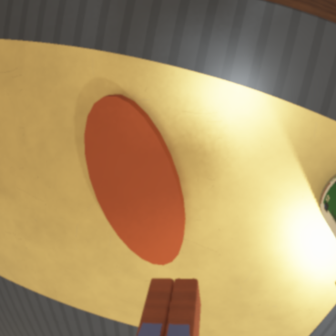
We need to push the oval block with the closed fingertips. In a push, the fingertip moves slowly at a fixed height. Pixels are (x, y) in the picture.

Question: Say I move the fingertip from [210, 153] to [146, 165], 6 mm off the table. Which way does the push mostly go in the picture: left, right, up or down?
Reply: left

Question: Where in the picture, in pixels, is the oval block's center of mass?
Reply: [136, 188]

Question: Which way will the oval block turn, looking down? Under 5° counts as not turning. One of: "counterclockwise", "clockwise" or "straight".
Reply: counterclockwise
